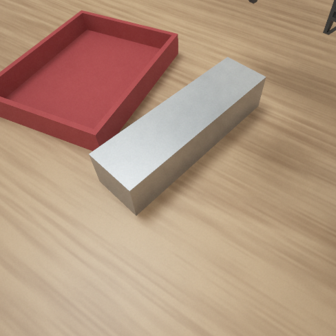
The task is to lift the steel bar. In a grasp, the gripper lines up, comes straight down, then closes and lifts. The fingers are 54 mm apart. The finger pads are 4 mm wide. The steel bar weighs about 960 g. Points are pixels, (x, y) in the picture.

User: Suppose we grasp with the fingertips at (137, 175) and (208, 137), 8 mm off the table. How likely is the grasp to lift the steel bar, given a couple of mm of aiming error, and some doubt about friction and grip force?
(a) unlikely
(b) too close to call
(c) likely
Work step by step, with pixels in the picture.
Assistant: Way in: a finger hits the steel bar at (208, 114).
Answer: a
